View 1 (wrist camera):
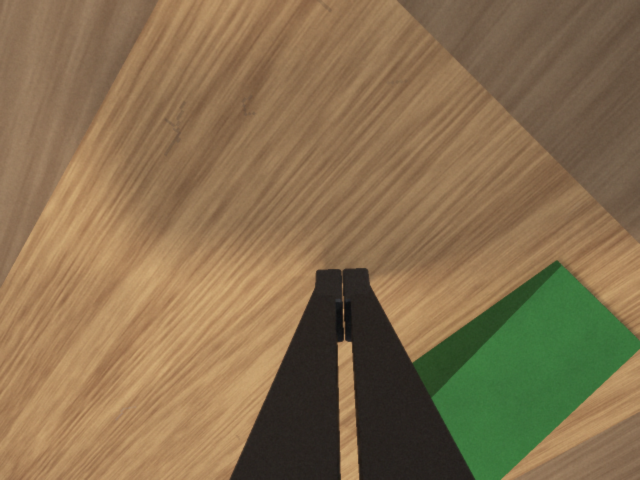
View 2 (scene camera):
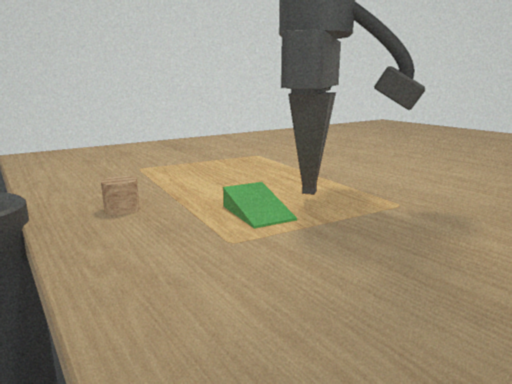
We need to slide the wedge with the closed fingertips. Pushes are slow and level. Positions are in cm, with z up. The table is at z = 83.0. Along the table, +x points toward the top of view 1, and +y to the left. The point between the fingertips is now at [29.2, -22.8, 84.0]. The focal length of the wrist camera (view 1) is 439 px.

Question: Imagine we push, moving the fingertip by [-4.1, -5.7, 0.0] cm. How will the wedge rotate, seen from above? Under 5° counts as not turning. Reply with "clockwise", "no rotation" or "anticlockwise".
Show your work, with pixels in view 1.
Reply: The push goes from [342, 288] to [514, 392].
In view 1, it goes mostly right.
The center of mass is at [490, 393]. Projected to the push's height, it's at [492, 398].
The push's line passes above the center of mass.
Pushing right, above the center of mass, turns it clockwise.
Answer: clockwise
